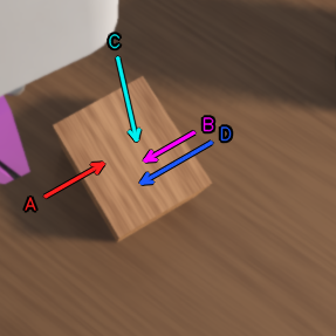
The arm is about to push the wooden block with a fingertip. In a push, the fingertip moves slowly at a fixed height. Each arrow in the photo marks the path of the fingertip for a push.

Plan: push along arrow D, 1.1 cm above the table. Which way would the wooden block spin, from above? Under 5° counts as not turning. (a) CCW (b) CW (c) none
b
